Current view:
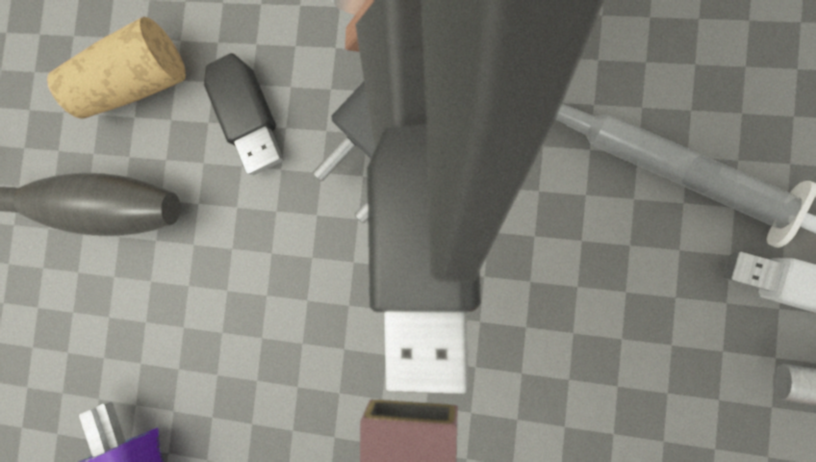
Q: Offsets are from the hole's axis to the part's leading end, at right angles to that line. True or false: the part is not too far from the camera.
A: True

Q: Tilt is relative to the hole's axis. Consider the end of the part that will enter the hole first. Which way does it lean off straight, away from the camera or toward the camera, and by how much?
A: Toward the camera, 11°

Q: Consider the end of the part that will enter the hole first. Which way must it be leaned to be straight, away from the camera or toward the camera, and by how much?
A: Away from the camera, 11°

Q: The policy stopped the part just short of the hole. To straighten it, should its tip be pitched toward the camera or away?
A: Its tip should be pitched away from the camera.

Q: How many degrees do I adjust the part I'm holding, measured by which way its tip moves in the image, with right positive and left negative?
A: -2°

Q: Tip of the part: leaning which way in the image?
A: Right

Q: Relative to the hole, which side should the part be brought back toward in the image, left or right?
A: Left

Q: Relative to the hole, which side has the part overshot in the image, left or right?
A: Right
